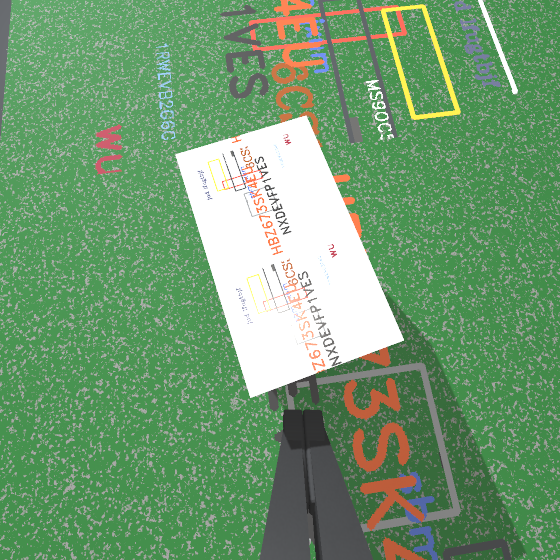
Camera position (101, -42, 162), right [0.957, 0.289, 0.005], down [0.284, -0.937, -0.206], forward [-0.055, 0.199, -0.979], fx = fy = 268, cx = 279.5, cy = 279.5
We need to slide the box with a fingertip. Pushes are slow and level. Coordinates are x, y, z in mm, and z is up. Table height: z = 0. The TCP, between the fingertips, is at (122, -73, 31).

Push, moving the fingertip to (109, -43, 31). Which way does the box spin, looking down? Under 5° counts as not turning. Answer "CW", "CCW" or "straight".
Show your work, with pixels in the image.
The push goes from (302, 415) to (293, 342).
In the image, it goes mostly up.
The center of mass is at (280, 261).
The push's line passes through the center of mass.
Pushing up, through the center of mass, slides it with almost no turn.
Answer: straight

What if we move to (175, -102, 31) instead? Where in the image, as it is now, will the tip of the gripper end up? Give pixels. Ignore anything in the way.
(406, 526)

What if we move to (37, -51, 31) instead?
(147, 314)

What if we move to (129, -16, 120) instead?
(483, 229)

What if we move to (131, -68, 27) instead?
(323, 407)

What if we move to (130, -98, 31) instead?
(305, 482)
